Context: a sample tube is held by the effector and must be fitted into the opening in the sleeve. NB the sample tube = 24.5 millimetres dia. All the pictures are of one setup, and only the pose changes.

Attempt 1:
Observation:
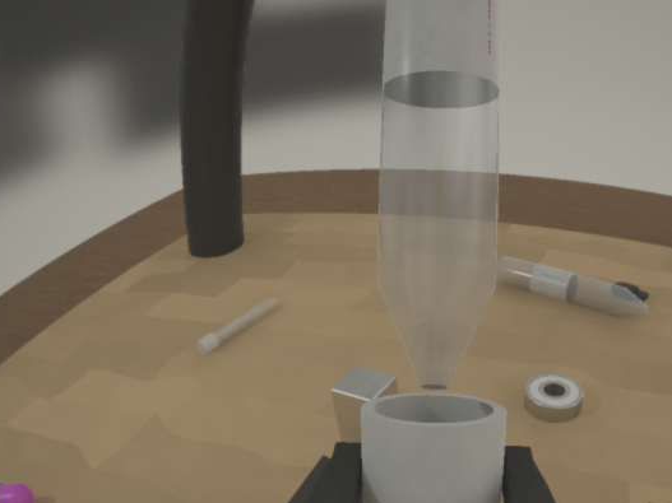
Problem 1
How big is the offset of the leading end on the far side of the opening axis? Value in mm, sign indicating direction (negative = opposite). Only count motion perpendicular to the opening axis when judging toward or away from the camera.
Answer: 0

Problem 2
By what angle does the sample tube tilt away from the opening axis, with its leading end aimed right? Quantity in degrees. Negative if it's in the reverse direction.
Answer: 0.0

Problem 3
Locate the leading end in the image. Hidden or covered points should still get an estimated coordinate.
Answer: (434, 386)

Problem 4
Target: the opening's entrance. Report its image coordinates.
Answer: (433, 407)

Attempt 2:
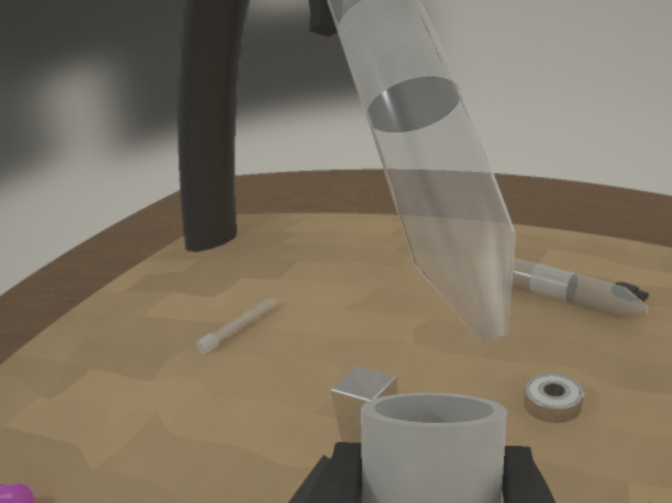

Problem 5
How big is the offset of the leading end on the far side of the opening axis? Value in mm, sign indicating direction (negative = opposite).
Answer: 8

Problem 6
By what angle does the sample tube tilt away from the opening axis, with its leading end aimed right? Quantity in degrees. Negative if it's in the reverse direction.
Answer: 18.8

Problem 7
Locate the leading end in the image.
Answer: (494, 339)

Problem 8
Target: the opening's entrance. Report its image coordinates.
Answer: (433, 407)

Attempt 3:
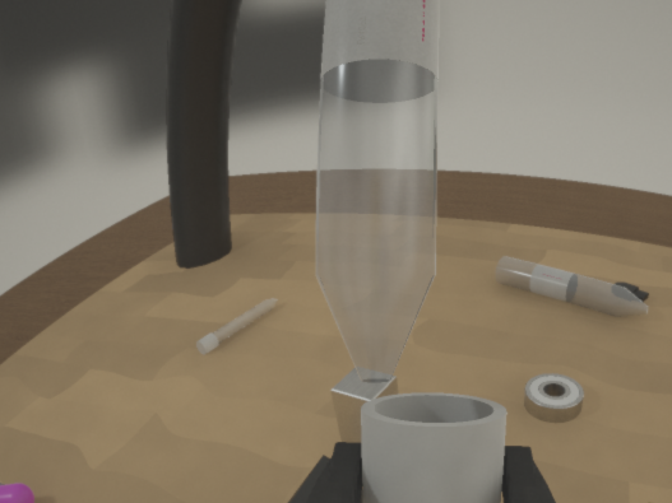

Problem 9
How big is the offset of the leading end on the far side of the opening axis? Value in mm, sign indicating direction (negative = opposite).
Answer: -3

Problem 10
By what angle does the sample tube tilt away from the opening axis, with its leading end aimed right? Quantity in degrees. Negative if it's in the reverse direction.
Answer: 0.5

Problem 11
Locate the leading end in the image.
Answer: (375, 380)

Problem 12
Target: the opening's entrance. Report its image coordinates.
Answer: (433, 407)

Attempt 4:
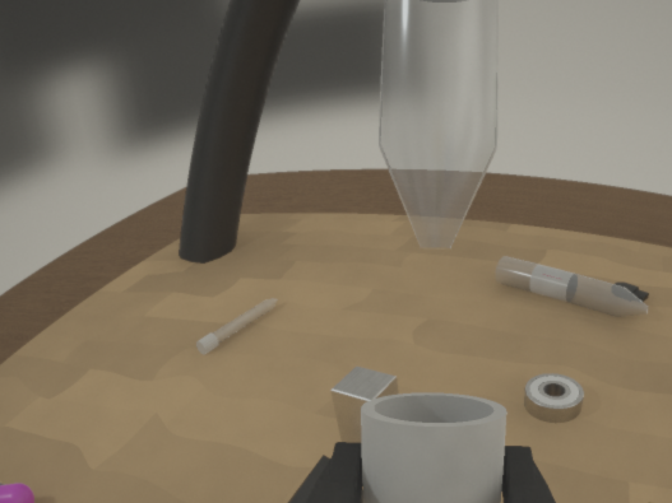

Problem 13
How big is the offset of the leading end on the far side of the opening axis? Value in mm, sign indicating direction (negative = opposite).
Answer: 0

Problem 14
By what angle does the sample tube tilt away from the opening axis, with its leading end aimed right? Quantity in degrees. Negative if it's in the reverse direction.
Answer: 0.0

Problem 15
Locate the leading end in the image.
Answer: (435, 248)

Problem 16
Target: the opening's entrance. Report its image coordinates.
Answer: (433, 407)

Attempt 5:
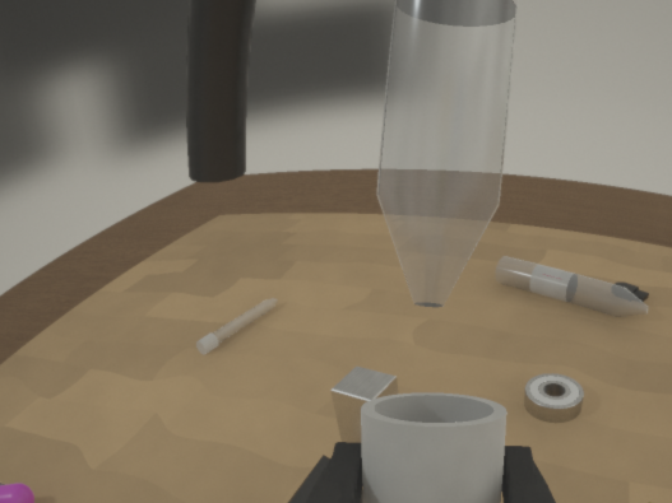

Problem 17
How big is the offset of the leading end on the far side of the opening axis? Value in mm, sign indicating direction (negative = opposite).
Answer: -1

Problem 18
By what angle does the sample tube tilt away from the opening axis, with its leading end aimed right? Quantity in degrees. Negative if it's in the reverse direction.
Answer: -3.6

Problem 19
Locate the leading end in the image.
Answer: (428, 304)

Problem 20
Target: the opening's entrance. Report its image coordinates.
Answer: (433, 407)

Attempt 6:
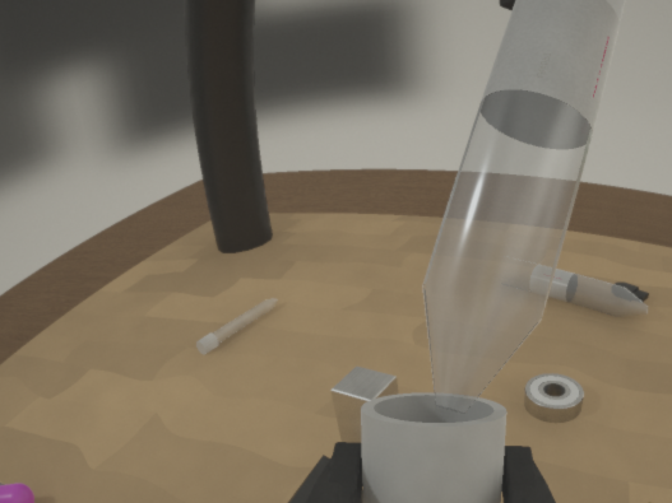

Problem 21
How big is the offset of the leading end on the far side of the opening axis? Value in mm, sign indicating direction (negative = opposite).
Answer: -10

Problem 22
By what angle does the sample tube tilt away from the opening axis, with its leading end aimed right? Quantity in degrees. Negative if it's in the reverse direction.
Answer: -14.9

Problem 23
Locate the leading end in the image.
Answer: (450, 409)

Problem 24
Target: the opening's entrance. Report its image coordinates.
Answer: (433, 407)

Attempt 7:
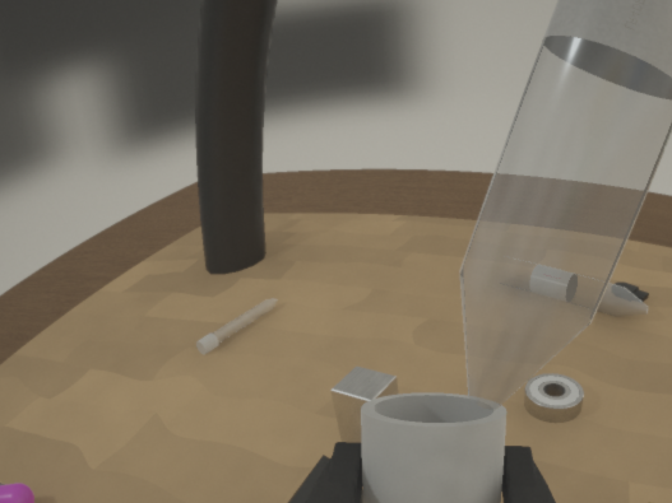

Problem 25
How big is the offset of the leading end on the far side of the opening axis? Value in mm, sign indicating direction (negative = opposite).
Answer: -15

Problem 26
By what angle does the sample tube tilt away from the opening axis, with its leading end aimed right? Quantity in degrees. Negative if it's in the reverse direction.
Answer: -17.0

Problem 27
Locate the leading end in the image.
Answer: (483, 400)

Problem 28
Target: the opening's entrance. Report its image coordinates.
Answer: (433, 407)
